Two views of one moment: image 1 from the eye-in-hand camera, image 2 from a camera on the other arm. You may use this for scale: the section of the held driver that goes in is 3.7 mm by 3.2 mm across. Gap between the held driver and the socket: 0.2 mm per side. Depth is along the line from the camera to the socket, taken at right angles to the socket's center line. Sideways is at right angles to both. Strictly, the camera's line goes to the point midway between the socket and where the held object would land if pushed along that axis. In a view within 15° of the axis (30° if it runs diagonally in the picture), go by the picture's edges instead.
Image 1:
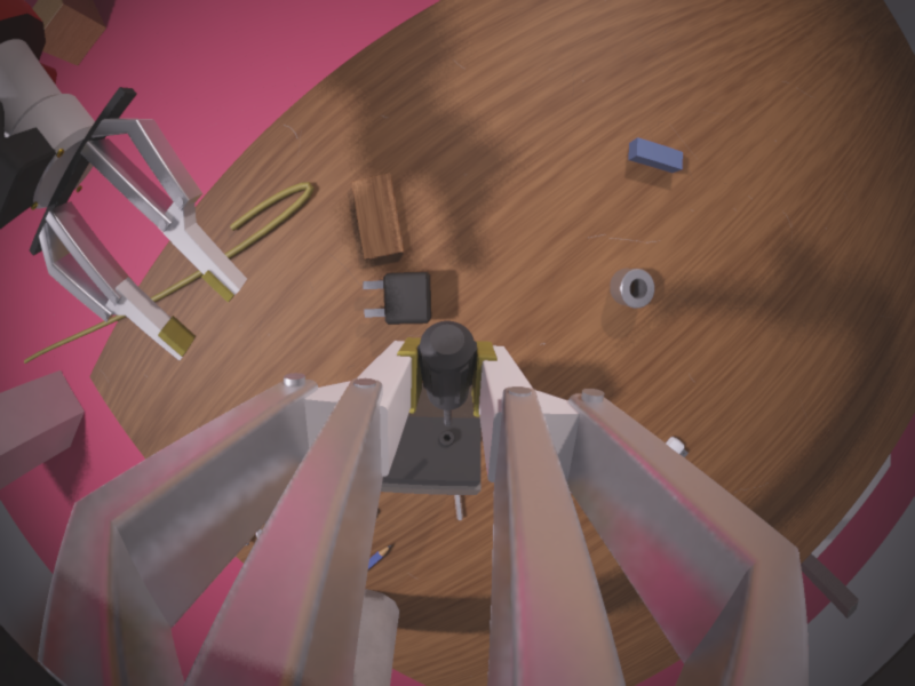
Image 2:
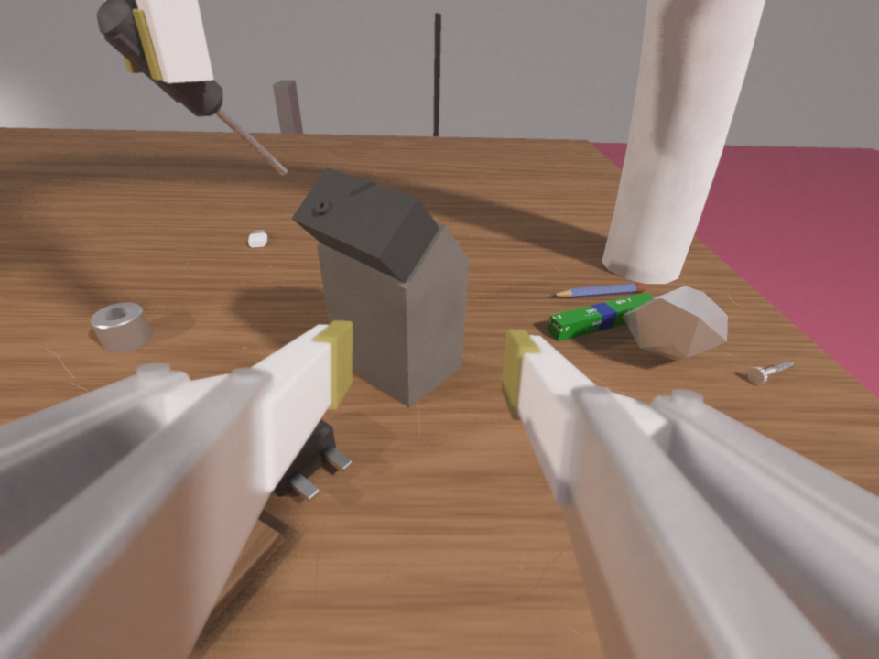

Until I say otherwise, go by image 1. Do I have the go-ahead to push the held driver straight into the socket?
Yes. It's lined up and straight, so slide it straight in.
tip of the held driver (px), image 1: (448, 423)
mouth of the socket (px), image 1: (447, 437)
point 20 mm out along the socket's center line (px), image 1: (447, 428)
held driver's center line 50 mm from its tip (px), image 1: (447, 384)
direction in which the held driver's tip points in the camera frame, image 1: [-0.02, 0.47, 0.88]
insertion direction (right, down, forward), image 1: [-0.03, 0.46, 0.89]
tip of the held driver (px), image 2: (284, 172)
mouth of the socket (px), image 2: (320, 205)
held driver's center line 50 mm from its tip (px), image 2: (195, 89)
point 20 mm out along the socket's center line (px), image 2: (295, 181)
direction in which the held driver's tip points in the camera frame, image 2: [0.39, 0.34, 0.85]
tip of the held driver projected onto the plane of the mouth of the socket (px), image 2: (319, 206)
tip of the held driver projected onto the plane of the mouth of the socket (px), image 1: (447, 436)
